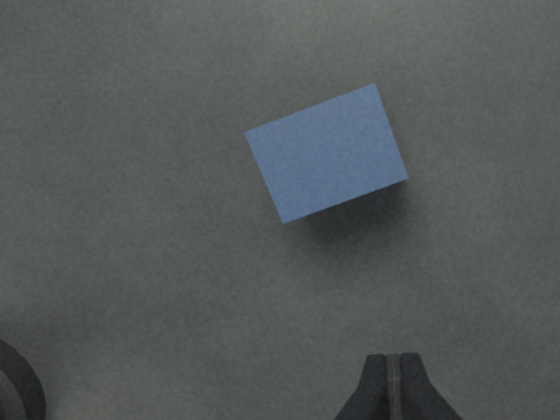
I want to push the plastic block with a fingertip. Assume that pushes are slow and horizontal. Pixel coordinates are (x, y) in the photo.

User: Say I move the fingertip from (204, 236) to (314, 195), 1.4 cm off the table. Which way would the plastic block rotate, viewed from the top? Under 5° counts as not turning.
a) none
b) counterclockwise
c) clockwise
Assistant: b
